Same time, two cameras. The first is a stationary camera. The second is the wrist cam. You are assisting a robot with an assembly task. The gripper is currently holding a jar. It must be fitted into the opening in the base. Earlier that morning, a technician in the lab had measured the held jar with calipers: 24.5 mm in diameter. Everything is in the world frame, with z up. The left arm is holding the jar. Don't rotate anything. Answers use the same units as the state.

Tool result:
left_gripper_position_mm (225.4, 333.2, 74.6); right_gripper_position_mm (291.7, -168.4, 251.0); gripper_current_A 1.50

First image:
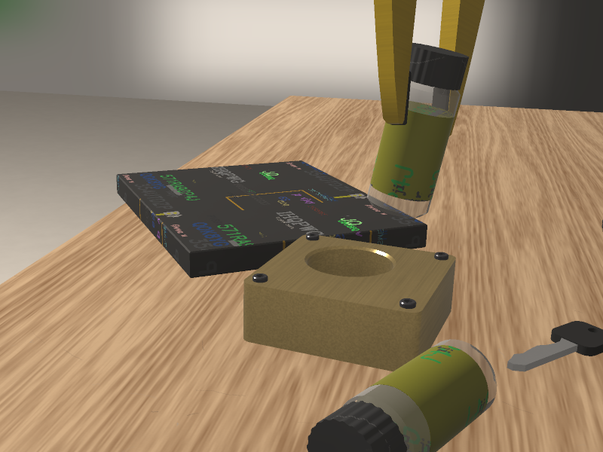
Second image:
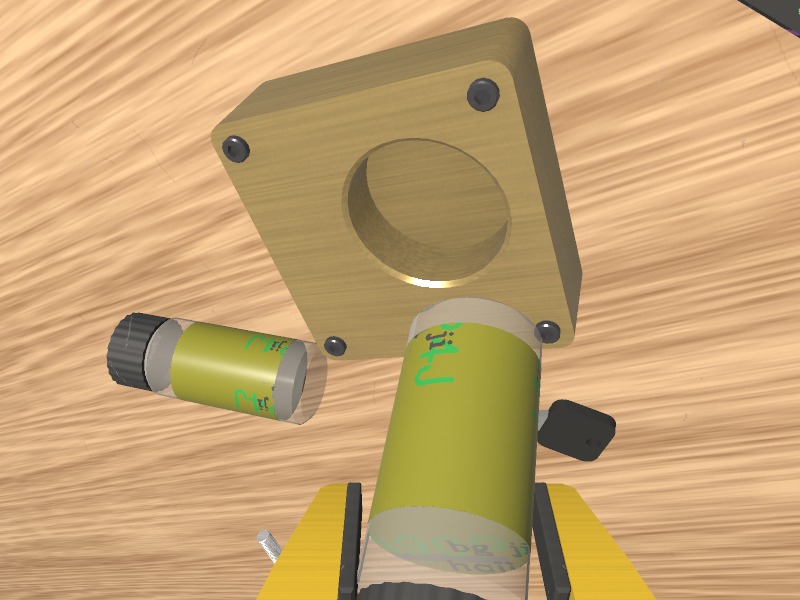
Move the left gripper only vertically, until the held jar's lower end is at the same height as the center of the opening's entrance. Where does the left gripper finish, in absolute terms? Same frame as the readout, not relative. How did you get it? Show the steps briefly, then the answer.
Now at (225.4, 333.2, 74.6)
Move by (0.0, 0.0, -20.3)
x: 225.4 + 0.0 = 225.4
y: 333.2 + 0.0 = 333.2
z: 74.6 - 20.3 = 54.3
Final answer: (225.4, 333.2, 54.3)

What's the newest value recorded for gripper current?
1.50 A

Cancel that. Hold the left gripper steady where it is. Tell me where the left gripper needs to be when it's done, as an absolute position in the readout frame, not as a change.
(225.4, 333.2, 74.6)
